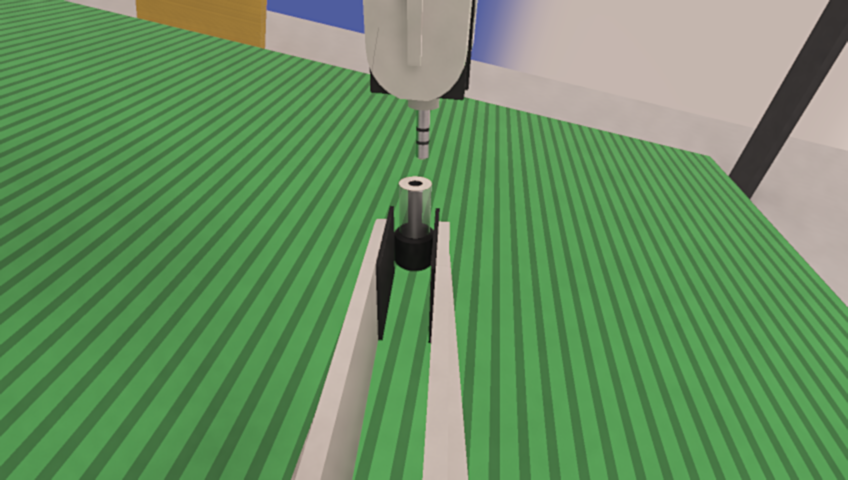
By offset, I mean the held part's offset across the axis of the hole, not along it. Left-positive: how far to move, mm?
1.7 mm
